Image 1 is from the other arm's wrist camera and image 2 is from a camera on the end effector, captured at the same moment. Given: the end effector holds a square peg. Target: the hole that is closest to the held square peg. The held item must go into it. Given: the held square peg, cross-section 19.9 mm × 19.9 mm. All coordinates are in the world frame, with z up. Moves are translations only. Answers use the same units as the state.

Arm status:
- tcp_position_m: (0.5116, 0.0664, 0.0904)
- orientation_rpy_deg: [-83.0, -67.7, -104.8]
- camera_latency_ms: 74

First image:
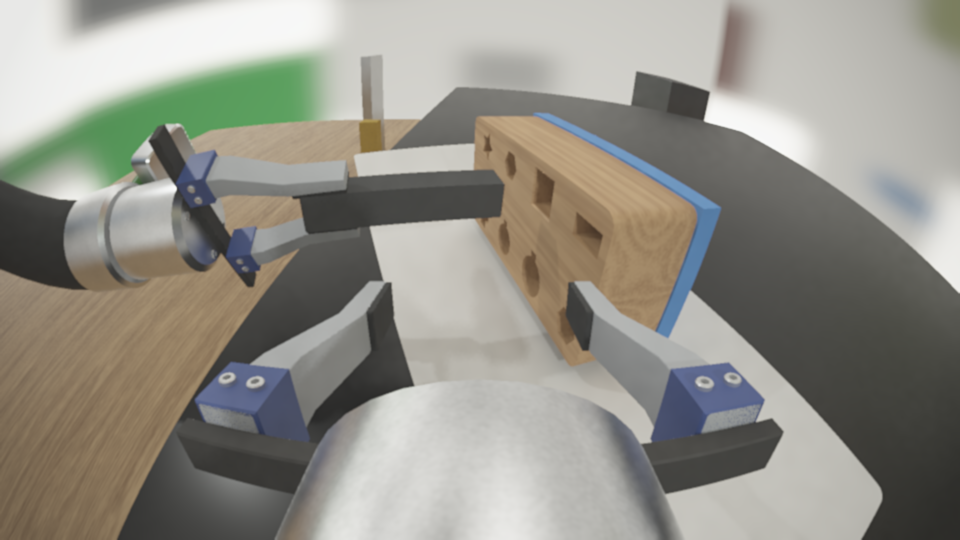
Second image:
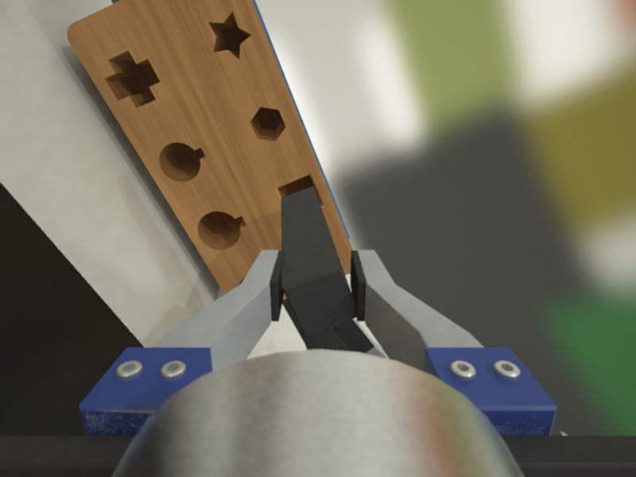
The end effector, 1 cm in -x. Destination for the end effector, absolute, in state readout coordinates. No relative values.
(0.5016, 0.0664, 0.0904)
